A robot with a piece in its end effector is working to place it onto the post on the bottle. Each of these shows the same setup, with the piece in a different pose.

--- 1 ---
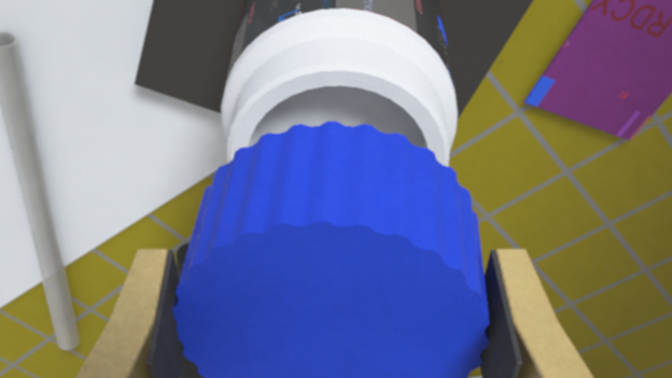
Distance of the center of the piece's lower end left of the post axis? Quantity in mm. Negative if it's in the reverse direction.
0
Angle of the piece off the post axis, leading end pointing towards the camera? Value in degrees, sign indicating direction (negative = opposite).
-0.3

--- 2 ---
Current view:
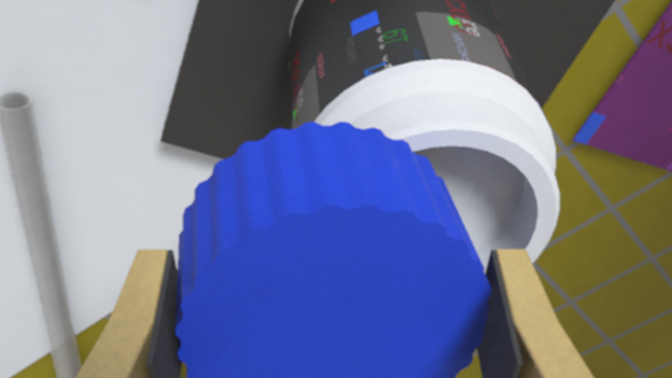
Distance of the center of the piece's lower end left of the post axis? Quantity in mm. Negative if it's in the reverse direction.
+23
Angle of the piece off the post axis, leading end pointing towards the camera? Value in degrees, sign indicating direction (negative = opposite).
-3.3

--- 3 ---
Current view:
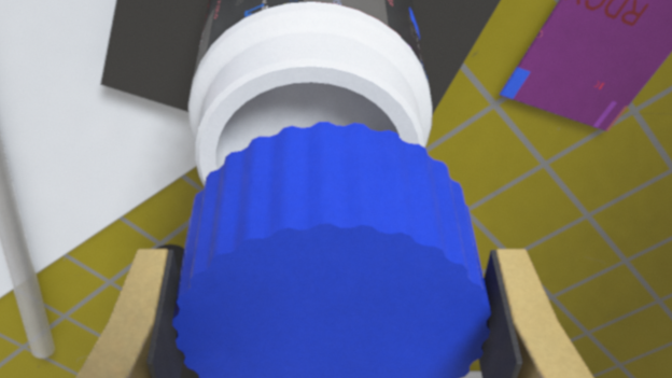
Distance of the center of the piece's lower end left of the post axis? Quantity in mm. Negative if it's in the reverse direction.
-4
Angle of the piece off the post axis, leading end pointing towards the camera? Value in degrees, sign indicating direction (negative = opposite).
0.0

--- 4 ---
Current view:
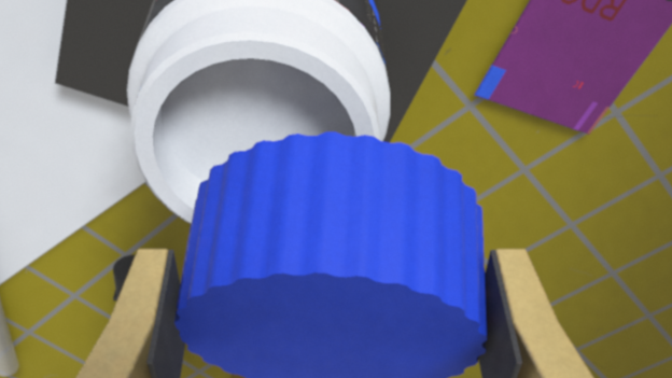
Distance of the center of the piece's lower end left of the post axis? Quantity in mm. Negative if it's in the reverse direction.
-16
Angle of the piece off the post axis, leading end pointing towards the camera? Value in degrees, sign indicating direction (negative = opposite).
+18.1

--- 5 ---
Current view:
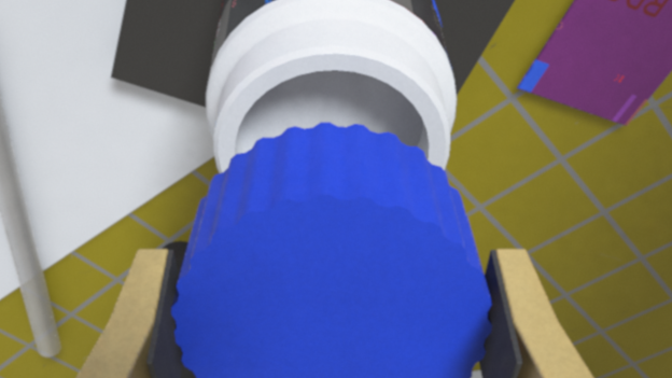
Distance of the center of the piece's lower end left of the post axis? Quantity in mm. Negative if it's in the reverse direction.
+1
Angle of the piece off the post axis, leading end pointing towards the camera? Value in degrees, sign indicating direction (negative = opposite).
-10.4
